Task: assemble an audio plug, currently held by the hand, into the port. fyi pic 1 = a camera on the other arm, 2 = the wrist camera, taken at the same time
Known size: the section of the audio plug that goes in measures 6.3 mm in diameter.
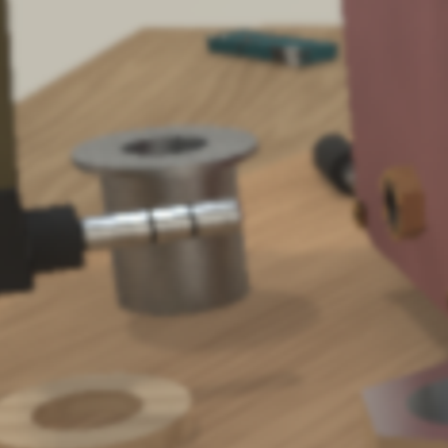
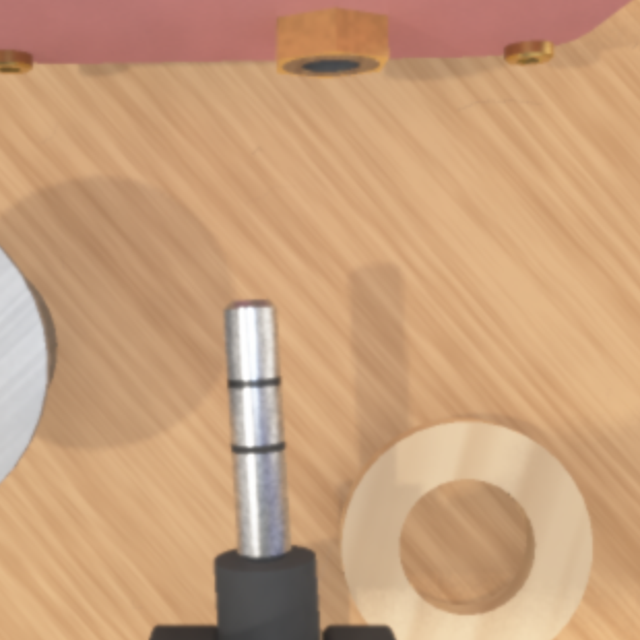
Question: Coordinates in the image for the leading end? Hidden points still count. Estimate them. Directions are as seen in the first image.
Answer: [240, 214]
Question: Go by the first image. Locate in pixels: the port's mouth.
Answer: [391, 205]
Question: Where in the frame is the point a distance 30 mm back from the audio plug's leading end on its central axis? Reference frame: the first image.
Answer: [78, 235]
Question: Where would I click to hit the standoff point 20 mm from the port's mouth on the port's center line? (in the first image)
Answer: [287, 217]
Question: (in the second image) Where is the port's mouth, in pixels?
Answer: [330, 65]
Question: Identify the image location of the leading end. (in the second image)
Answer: [249, 299]
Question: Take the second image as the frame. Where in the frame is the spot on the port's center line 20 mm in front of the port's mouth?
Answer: [333, 239]
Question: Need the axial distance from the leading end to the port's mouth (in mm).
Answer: 26.8 mm
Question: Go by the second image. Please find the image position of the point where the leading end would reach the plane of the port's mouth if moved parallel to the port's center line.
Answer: [245, 69]
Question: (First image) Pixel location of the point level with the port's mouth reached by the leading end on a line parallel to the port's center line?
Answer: [377, 197]
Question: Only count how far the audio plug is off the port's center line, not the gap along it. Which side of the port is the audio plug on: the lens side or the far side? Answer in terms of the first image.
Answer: the far side
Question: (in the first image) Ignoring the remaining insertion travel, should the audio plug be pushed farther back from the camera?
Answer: No.
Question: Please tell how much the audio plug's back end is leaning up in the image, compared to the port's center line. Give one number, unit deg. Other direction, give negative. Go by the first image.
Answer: -1
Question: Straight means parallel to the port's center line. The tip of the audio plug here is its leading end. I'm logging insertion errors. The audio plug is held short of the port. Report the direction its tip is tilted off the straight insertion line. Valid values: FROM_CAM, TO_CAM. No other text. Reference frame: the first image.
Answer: FROM_CAM
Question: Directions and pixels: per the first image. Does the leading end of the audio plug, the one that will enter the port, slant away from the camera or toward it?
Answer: away
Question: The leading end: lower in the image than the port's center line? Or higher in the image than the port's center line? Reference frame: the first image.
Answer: higher
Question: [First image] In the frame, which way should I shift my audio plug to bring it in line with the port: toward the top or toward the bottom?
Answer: bottom
